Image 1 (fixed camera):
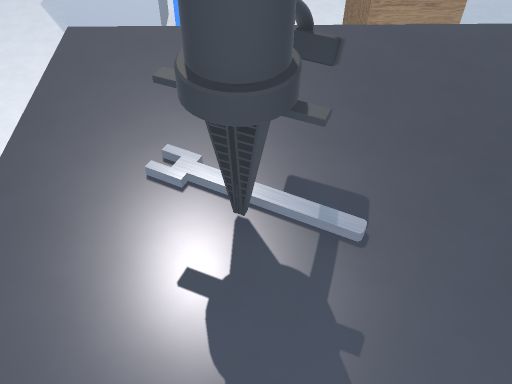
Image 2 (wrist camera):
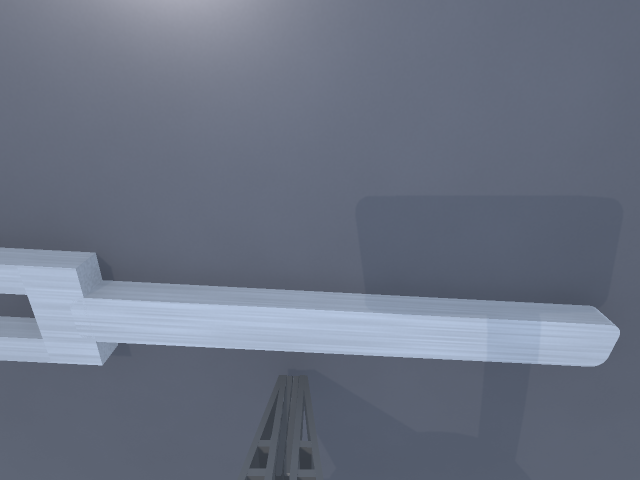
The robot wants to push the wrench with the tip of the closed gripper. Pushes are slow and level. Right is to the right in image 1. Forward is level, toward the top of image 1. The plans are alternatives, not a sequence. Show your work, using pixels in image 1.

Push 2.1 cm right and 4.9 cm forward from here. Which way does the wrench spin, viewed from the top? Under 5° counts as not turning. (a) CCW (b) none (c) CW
Center of mass: (243, 189)
Path: (240, 211) to (264, 173)
Looking along the push, its line passes 0.9 cm right of the center of mass.
Pushing on the right turns it counterclockwise.
Answer: a

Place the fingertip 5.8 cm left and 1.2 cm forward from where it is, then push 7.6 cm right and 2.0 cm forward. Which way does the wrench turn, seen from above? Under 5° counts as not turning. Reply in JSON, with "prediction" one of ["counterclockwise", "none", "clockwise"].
Center of mass: (243, 189)
Path: (174, 200) to (260, 186)
Looking along the push, its line passes 0.1 cm right of the center of mass.
That leaves almost no lever to turn it.
Answer: {"prediction": "none"}

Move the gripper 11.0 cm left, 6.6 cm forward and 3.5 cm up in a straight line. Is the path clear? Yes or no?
Path of the gripper's tip: (240, 211) to (120, 130)
Height above the table: 0.6 cm to 4.1 cm
Nothing is in the way.
Answer: Yes

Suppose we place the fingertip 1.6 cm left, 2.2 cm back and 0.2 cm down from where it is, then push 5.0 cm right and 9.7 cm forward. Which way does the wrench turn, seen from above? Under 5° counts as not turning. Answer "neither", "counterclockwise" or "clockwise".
Center of mass: (243, 189)
Path: (220, 232) to (276, 156)
Looking along the push, its line passes 0.7 cm right of the center of mass.
Pushing on the right turns it counterclockwise.
Answer: counterclockwise

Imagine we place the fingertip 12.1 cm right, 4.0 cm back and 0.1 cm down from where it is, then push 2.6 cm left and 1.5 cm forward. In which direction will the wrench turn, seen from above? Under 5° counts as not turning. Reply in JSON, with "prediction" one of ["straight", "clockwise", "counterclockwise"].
Center of mass: (243, 189)
Path: (390, 250) to (354, 235)
Looking along the push, its line passes 0.1 cm right of the center of mass.
That leaves almost no lever to turn it.
Answer: {"prediction": "straight"}

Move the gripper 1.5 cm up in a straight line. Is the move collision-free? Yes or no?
Path of the gripper's tip: (240, 211) to (240, 199)
Height above the table: 0.6 cm to 2.1 cm
Nothing is in the way.
Answer: Yes

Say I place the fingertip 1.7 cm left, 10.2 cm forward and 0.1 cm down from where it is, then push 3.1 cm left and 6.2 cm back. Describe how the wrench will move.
Center of mass: (243, 189)
Path: (225, 138) to (189, 180)
Looking along the push, its line passes 5.0 cm right of the center of mass.
Pushing on the right turns it counterclockwise.
Answer: It slides, and turns counterclockwise by about 15° (seen from above).

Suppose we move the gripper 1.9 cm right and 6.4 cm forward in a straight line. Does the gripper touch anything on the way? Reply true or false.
Path of the gripper's tip: (240, 211) to (261, 163)
Height above the table: 0.6 cm to 0.6 cm
After 1.5 cm, a finger hits the wrench at (252, 195).
Answer: true
